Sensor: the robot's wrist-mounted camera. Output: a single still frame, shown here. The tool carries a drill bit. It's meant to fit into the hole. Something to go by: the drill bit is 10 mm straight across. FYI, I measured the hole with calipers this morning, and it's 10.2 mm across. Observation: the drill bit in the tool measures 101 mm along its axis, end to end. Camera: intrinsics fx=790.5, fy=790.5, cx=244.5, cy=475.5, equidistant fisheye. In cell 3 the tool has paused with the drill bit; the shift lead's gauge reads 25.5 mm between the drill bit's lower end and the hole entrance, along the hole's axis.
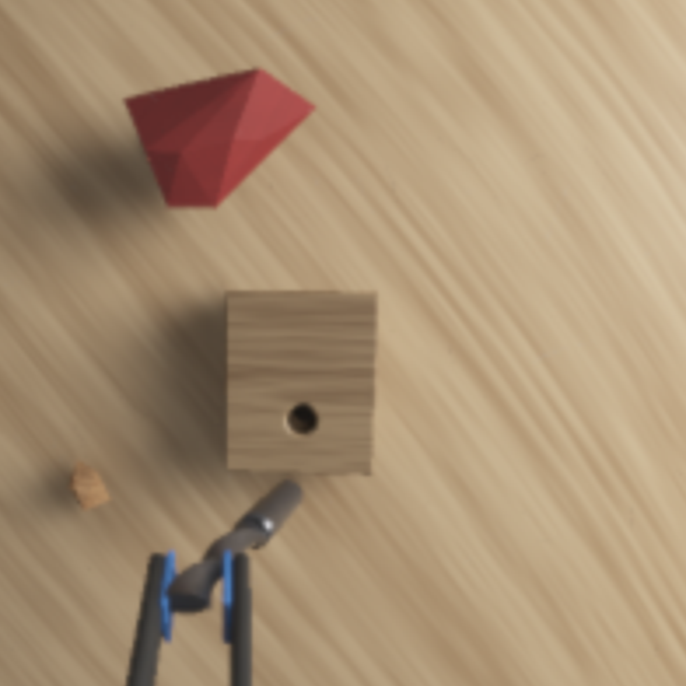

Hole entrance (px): (301, 420)
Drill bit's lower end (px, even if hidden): (288, 494)
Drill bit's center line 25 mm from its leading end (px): (270, 513)
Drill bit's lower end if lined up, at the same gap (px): (295, 434)
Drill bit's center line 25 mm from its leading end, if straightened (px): (280, 518)
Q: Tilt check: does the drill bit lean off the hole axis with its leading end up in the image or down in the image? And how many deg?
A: 3 degrees down
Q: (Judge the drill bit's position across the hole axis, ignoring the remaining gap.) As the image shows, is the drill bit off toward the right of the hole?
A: No
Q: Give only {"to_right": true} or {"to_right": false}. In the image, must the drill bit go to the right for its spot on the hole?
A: {"to_right": true}
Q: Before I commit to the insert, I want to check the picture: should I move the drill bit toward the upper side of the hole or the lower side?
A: Move it toward the upper side in the picture.
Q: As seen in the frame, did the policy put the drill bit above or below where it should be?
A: Below
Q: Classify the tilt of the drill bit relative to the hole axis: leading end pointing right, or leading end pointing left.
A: Right
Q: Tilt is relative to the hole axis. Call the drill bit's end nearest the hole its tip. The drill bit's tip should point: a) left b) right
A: a
